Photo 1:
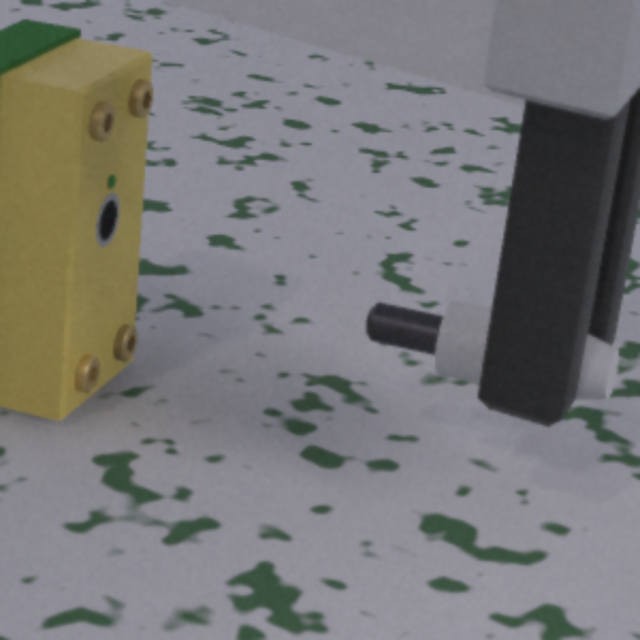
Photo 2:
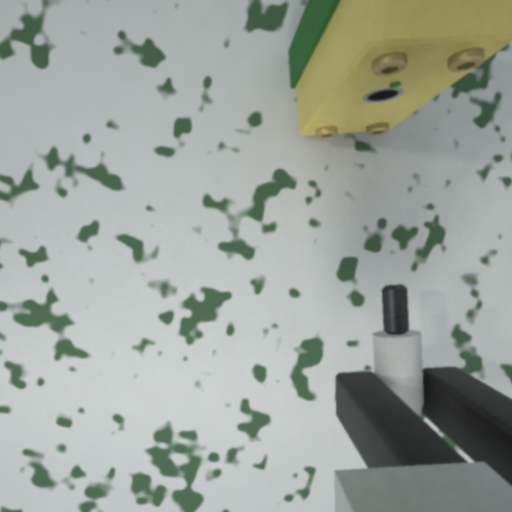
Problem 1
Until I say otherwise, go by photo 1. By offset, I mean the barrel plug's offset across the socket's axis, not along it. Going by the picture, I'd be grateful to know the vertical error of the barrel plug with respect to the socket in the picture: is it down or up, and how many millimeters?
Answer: Down, 5.9 mm
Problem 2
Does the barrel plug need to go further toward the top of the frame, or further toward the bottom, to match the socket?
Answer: Further toward the top
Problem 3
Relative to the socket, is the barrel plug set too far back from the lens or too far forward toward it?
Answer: Too far back from the lens, 6.7 mm.
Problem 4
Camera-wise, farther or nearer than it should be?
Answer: Farther
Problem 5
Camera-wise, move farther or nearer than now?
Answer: Nearer
